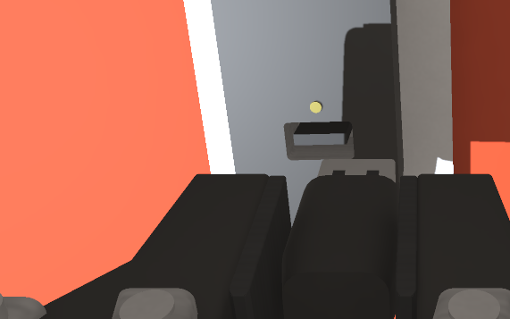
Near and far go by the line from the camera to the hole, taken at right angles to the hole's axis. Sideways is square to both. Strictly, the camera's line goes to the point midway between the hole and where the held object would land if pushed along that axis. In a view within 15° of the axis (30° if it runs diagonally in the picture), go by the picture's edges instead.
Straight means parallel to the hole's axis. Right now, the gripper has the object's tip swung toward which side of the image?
Left

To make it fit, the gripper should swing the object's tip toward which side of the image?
Right

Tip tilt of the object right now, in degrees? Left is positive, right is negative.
+3°

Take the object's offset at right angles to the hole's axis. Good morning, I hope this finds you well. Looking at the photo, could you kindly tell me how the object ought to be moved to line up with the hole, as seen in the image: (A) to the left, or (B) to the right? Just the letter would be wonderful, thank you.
A

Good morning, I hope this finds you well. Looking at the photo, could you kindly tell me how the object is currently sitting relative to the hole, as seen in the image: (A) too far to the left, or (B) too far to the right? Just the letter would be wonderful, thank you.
B

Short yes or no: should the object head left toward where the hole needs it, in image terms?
Yes

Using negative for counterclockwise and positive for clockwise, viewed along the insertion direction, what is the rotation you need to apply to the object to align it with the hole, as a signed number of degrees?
-2°
